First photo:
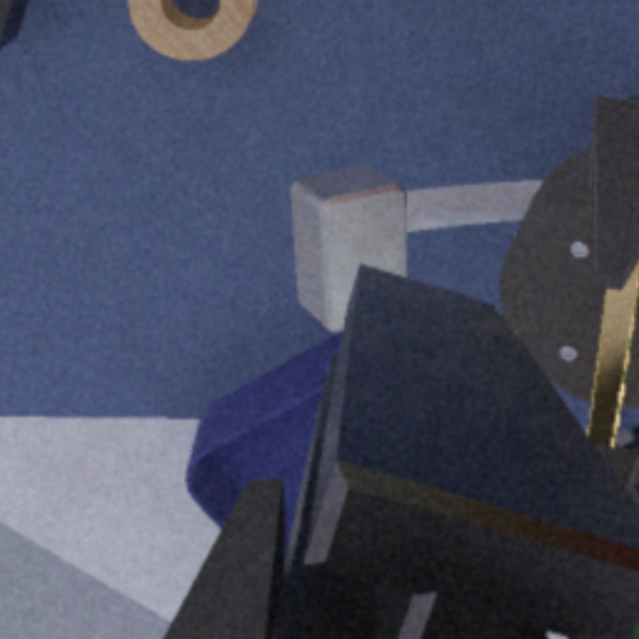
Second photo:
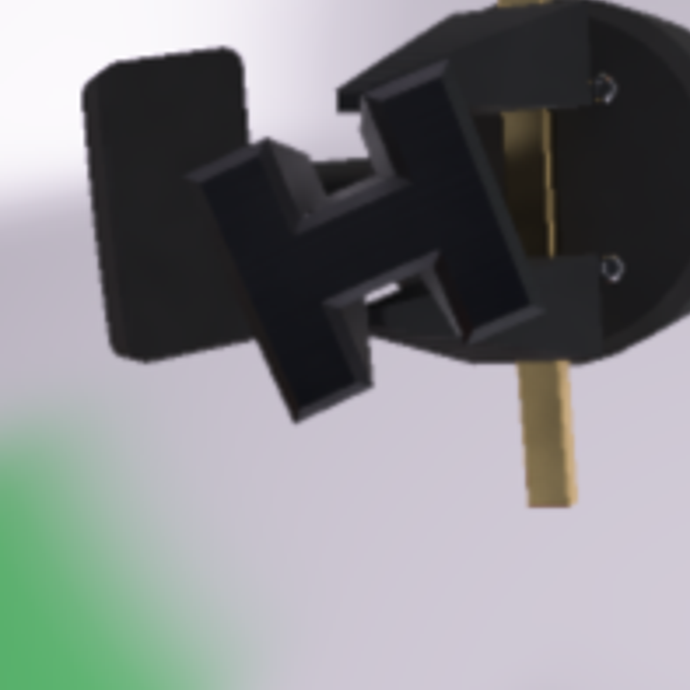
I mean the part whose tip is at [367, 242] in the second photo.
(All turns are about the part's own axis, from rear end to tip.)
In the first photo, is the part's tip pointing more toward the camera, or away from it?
away

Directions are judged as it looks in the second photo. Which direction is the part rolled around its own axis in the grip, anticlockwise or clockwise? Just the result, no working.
anticlockwise

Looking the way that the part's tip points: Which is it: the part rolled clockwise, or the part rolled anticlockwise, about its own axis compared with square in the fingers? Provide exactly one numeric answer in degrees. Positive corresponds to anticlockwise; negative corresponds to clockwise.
-18
